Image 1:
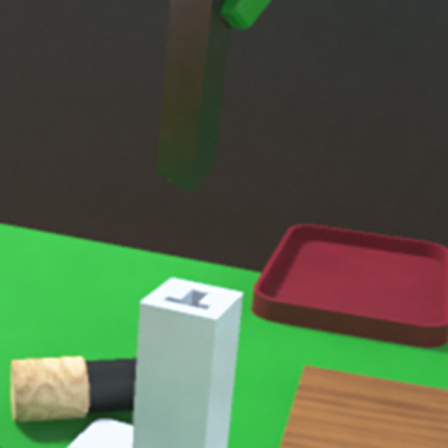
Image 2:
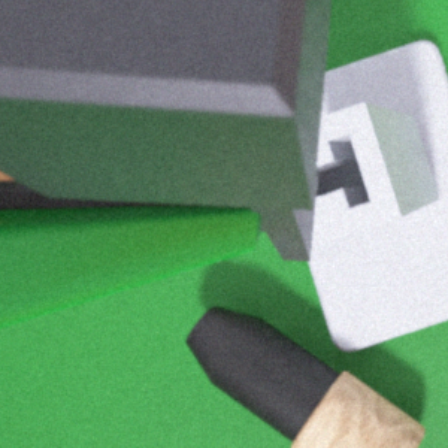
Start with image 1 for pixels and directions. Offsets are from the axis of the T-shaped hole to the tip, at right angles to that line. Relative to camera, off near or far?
Far
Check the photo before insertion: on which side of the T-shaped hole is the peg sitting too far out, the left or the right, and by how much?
The left, 3.4 mm
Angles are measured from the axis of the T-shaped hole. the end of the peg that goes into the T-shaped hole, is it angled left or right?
left
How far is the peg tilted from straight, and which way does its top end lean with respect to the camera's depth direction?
18 degrees, top end toward the camera
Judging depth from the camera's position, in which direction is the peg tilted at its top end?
Toward the camera's position
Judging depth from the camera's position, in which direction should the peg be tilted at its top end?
Away from the camera's position
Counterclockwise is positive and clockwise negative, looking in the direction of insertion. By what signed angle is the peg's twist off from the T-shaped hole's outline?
-21°
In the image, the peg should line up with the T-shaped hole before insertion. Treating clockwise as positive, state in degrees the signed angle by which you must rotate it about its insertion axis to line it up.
-21°
